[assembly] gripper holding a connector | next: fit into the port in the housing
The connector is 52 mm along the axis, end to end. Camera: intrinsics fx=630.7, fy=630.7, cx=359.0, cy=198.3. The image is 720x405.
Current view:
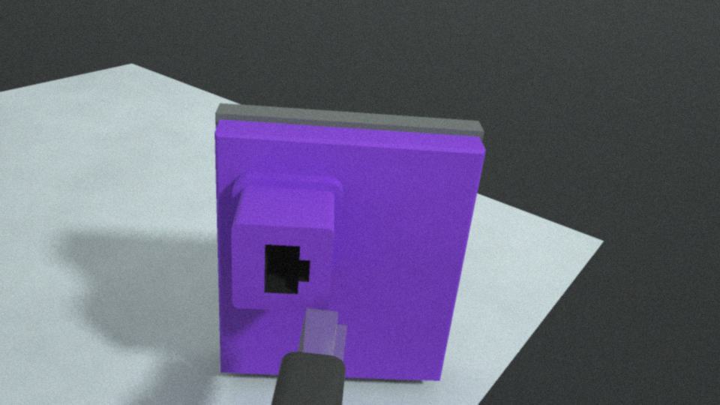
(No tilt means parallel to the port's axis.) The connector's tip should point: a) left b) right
a
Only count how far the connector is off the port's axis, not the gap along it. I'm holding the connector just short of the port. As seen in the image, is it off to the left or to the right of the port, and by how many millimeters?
To the right, 9 mm
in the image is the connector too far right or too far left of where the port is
too far right
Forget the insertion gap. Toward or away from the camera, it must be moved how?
Toward the camera
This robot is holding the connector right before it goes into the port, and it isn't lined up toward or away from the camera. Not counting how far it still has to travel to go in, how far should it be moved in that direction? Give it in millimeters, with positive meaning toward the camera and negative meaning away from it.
+13 mm
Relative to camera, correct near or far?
Near
